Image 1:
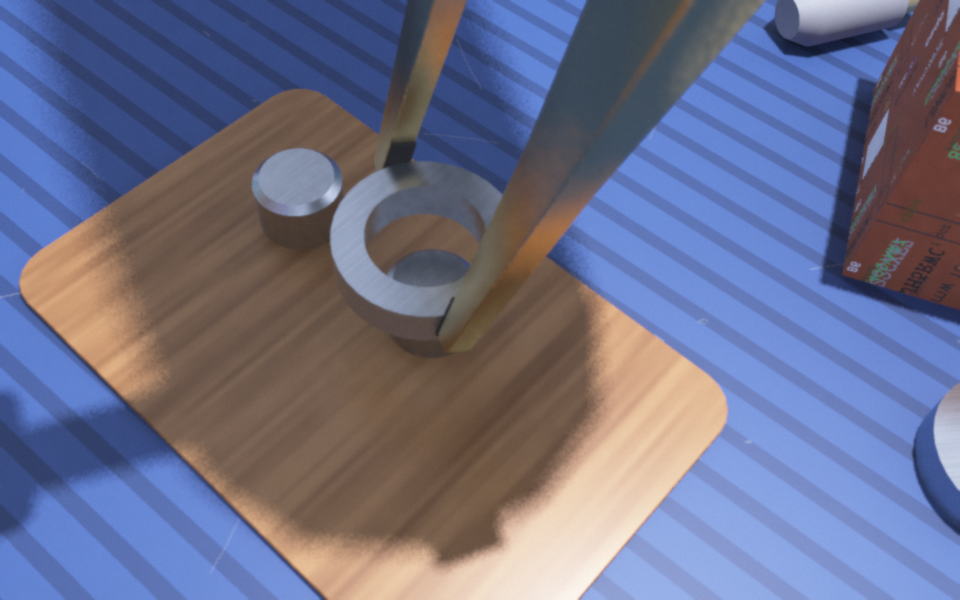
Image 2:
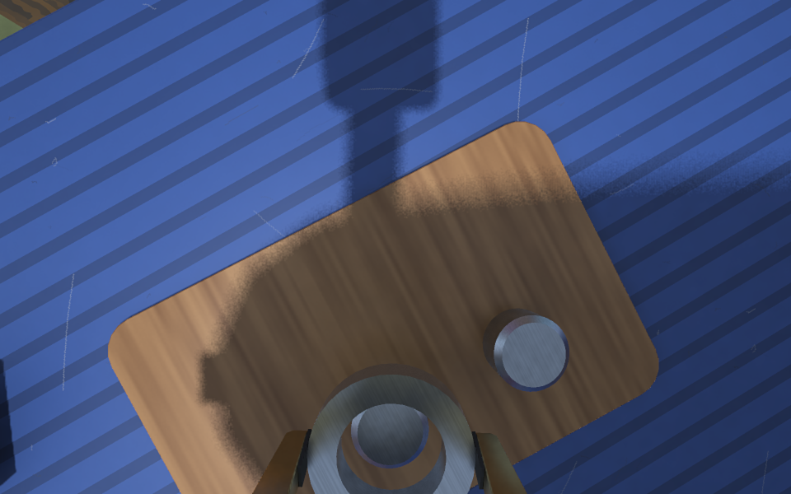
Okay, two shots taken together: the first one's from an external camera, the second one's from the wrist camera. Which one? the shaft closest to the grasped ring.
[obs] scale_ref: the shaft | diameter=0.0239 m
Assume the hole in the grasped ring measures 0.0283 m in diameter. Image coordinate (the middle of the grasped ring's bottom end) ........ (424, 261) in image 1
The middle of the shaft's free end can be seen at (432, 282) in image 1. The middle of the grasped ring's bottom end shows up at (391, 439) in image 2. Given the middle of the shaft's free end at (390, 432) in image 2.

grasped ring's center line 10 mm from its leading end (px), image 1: (425, 237)
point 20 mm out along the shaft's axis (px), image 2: (393, 464)
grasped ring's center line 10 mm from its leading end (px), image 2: (391, 456)
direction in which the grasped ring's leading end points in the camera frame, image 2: [0.00, -0.01, 1.00]
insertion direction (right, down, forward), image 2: [-0.05, -0.01, 1.00]
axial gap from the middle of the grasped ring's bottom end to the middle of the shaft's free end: 9.6 mm
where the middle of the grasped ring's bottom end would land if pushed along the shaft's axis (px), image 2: (390, 426)
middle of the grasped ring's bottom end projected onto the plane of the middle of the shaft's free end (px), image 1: (424, 284)

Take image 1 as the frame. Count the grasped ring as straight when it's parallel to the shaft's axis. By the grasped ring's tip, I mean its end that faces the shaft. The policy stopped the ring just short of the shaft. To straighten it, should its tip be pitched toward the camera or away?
Its tip should be pitched toward the camera.

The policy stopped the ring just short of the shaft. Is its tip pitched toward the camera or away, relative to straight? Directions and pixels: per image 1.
Its tip is pitched away from the camera.

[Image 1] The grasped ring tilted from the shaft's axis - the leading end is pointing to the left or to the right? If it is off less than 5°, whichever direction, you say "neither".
neither

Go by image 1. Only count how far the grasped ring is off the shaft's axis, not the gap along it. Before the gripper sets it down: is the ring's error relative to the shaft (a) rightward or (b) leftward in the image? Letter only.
b

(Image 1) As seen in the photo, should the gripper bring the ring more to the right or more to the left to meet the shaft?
It should bring it more to the right.

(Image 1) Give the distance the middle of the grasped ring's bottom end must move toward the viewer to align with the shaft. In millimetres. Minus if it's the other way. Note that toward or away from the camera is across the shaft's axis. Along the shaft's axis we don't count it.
-0.7

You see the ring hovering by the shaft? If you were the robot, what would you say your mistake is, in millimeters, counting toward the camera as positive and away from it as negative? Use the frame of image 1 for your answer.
+0.7 mm
